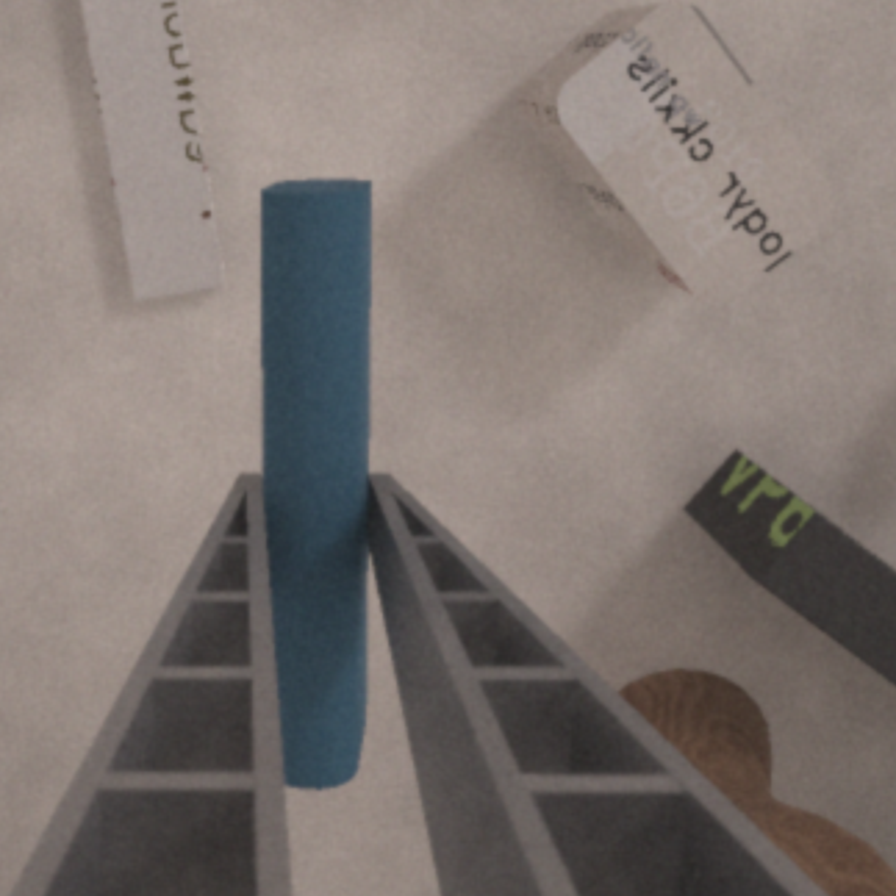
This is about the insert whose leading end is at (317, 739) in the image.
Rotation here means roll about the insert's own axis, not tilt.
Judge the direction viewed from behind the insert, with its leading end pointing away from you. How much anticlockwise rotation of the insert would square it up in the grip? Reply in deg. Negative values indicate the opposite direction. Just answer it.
10
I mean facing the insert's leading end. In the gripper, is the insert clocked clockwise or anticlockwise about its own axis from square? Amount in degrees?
Anticlockwise, 10°
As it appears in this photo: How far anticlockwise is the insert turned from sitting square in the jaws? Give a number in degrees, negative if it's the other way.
-10
